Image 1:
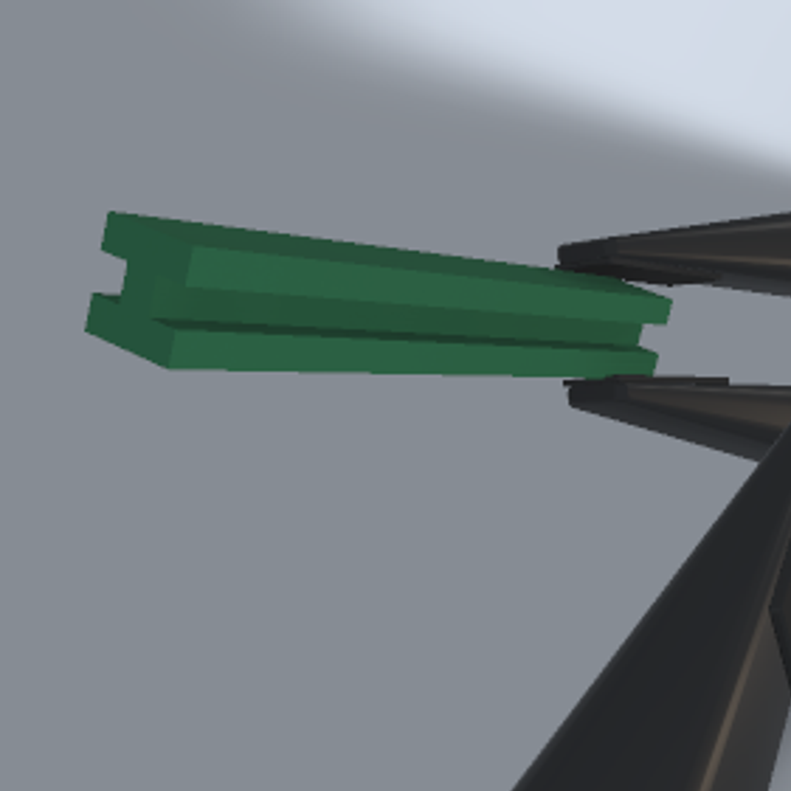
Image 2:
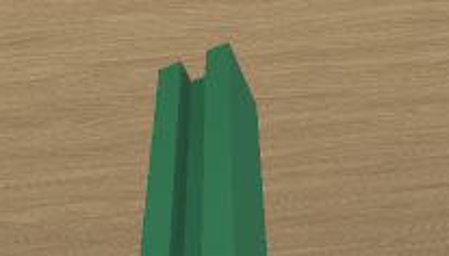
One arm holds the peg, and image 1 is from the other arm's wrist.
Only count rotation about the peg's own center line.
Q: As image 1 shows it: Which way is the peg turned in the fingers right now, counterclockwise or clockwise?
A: Clockwise
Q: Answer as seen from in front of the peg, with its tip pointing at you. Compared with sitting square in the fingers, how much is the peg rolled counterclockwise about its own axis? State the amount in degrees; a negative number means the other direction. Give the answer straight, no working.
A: -23
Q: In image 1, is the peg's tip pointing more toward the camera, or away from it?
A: Toward
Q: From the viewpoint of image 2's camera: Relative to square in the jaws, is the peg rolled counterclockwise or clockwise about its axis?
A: Counterclockwise
